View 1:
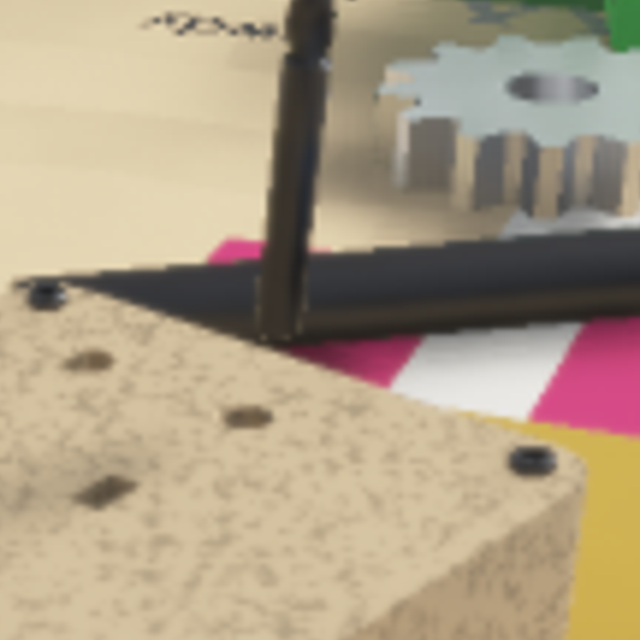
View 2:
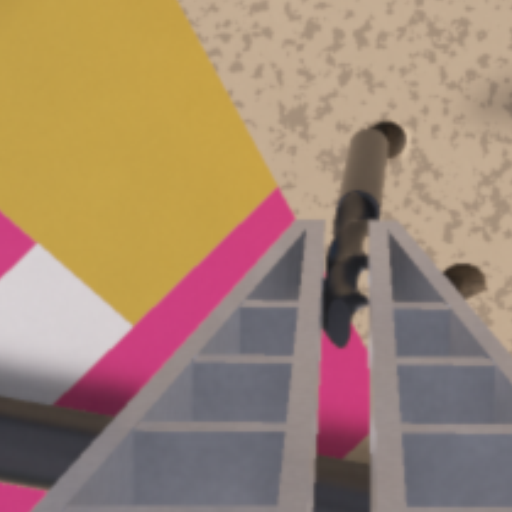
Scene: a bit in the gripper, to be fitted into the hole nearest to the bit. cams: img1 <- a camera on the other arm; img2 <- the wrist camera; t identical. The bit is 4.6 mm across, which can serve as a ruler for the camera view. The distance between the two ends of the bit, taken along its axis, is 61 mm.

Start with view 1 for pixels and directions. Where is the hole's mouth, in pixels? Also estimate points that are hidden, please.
(244, 416)

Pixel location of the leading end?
(277, 332)

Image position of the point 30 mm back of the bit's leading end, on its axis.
(309, 28)

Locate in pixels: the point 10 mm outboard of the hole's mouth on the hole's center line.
(248, 324)

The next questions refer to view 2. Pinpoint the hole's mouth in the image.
(386, 141)

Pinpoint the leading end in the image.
(369, 146)

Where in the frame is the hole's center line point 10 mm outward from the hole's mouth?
(387, 165)

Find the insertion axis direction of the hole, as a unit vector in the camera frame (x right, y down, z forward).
[-0.06, -0.30, 0.95]

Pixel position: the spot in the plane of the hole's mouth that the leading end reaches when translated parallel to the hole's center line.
(369, 124)

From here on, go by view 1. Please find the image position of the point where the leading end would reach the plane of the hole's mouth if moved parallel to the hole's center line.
(272, 421)

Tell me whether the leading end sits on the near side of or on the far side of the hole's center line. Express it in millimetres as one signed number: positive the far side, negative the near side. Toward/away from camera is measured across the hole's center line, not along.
-0.9

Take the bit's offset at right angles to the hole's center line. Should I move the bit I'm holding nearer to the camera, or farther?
I should move it farther.

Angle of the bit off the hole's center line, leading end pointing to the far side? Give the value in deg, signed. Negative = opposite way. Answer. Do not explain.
+1

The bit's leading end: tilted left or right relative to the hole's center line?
left

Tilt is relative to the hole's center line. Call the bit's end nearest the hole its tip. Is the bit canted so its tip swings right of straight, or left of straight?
Left

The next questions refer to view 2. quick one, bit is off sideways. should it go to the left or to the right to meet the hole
to the right

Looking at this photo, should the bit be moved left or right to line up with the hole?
It should be moved right.
